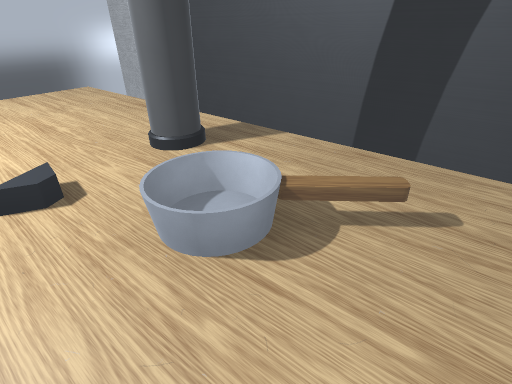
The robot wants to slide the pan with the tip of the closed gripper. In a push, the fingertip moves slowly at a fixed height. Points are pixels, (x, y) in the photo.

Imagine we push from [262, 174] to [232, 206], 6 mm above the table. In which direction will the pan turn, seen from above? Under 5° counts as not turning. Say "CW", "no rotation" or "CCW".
no rotation
